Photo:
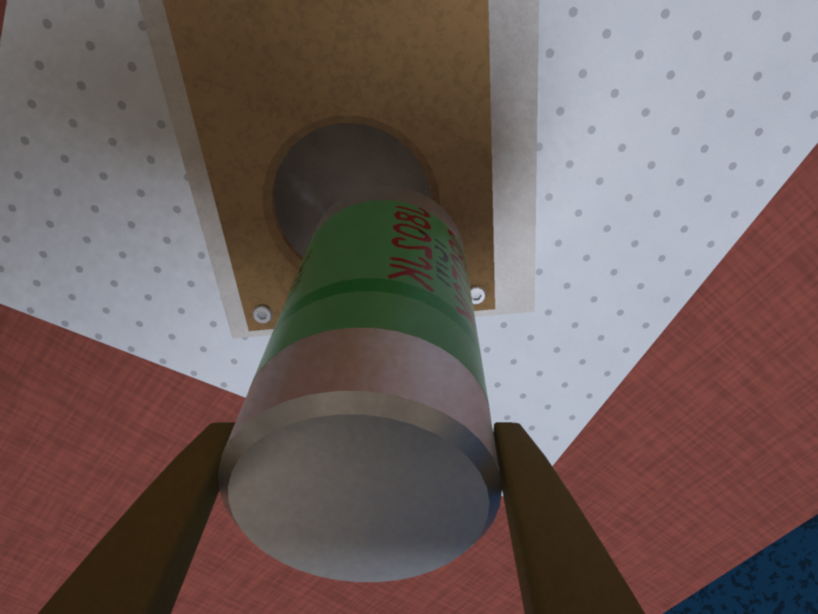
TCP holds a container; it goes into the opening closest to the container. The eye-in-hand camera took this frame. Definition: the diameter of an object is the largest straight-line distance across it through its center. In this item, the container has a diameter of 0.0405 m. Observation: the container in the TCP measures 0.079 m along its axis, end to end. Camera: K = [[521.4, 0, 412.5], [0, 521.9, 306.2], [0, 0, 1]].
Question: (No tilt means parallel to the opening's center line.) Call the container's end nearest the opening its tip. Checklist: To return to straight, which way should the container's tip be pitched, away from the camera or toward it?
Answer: The tip should be pitched 6° away from the camera.
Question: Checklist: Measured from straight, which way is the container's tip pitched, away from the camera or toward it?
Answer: The tip is pitched 6° toward the camera.
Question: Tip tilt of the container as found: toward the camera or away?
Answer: As found, the tip is tilted 6° toward the camera.
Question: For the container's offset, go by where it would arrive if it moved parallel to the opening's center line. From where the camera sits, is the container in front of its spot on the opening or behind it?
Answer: behind
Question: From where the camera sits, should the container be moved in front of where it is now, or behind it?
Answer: in front
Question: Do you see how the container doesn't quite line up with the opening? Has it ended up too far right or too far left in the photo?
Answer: It's ended up too far right.
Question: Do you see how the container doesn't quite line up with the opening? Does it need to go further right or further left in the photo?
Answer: It needs to go further left.
